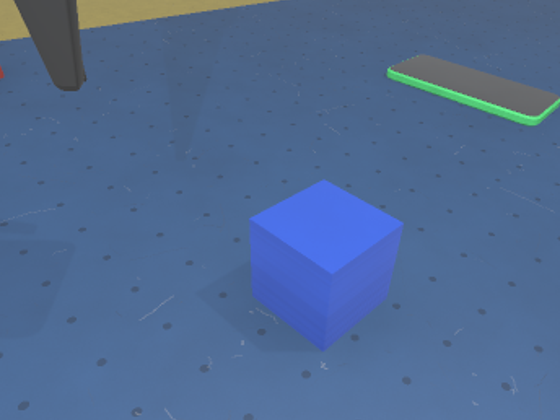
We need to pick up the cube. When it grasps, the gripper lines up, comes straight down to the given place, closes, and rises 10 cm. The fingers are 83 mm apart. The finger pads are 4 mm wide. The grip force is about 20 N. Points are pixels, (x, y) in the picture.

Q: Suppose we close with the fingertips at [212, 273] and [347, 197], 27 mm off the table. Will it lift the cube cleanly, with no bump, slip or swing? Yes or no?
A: Yes
